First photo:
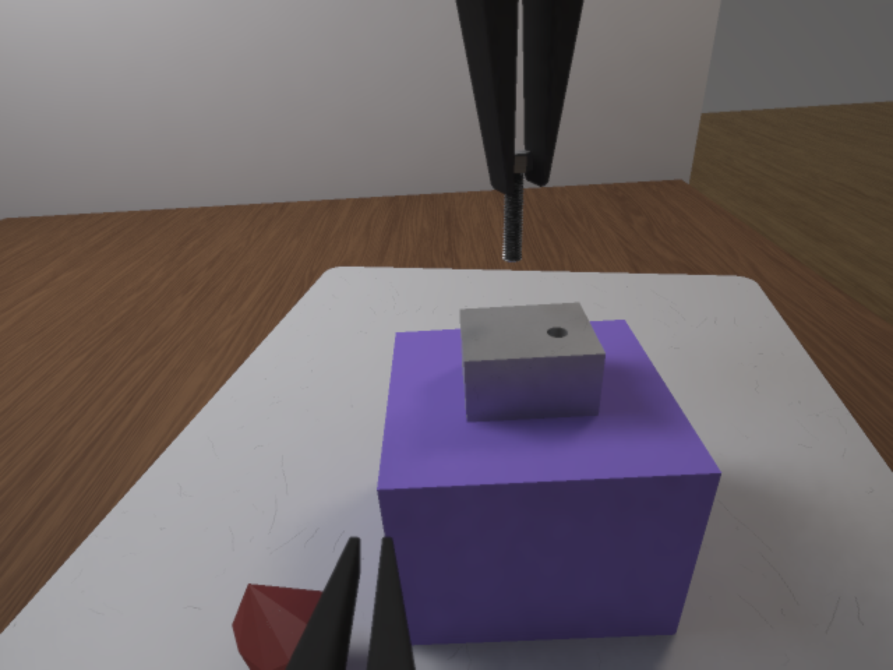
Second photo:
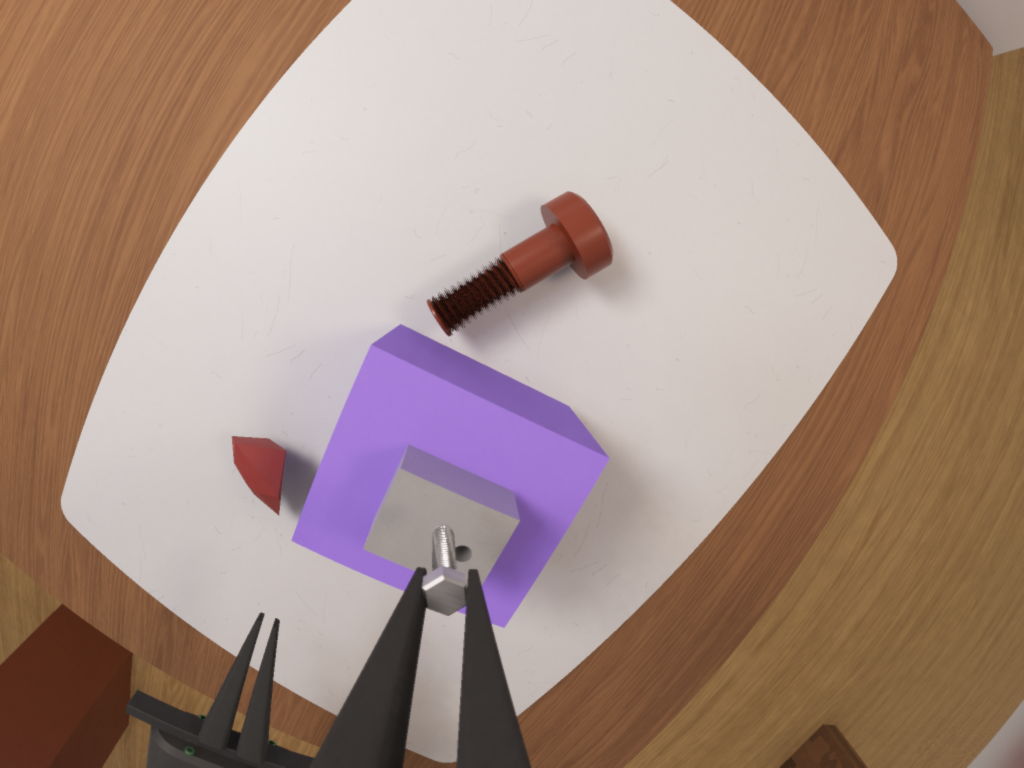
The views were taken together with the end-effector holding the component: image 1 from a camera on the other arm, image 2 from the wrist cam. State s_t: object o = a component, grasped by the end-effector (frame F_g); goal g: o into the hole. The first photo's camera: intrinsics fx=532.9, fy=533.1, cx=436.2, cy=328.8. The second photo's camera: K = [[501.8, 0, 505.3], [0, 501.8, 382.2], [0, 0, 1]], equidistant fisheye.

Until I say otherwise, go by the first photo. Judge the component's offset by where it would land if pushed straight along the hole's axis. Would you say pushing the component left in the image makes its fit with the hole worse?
Yes

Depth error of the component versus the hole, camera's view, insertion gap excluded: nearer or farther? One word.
farther

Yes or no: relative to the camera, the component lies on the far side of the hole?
Yes

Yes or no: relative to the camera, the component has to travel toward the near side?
Yes

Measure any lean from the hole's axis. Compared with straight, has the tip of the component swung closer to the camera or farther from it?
closer
